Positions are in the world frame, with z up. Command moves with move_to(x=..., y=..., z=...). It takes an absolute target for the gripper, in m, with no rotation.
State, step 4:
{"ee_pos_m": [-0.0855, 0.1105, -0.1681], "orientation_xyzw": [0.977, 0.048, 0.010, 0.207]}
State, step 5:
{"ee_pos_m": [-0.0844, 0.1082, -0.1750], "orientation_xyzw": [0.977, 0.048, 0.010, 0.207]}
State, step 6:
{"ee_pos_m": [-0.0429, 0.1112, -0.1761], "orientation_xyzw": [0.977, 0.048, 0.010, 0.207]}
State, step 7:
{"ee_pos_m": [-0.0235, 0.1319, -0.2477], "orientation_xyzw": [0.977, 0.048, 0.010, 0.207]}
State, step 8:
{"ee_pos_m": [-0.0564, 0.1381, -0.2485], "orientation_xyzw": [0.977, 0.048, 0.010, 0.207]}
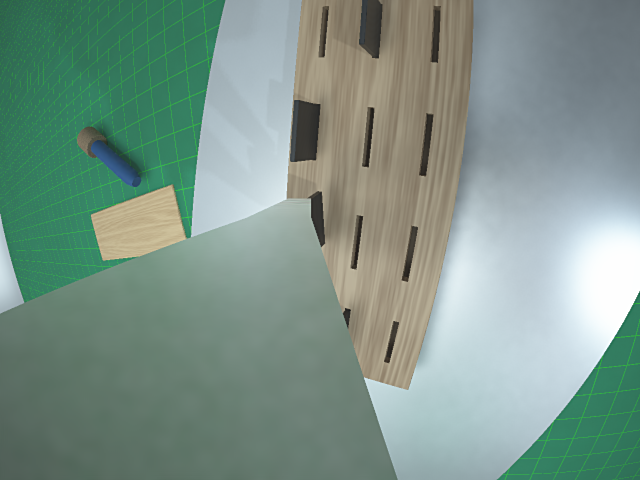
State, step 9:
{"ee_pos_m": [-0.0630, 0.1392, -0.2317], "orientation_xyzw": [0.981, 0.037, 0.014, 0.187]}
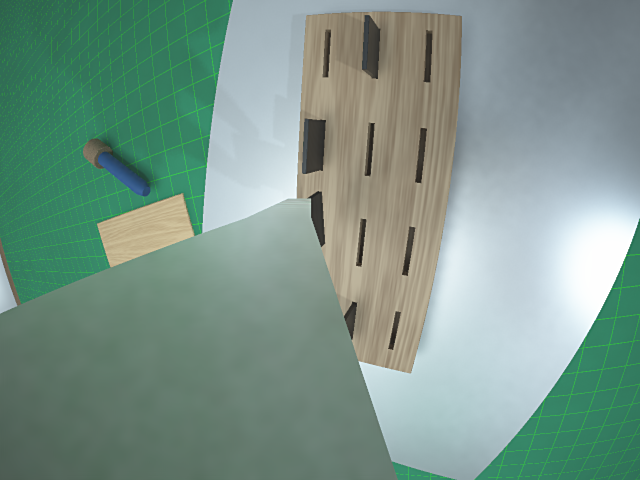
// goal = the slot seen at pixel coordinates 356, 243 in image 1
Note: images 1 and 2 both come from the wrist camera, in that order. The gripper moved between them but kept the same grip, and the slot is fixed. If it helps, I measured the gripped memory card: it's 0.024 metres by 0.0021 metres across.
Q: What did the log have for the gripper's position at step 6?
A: [-0.0429, 0.1112, -0.1761]
